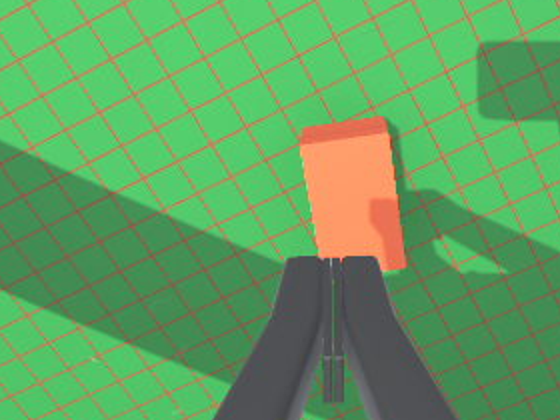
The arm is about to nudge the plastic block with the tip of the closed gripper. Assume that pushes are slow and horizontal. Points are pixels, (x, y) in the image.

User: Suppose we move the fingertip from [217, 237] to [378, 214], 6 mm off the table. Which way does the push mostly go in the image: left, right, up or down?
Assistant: right

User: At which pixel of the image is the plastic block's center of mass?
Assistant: [353, 197]

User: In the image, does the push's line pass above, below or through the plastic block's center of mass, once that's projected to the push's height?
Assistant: Below it

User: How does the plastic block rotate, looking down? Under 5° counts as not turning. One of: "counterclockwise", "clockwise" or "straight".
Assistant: counterclockwise
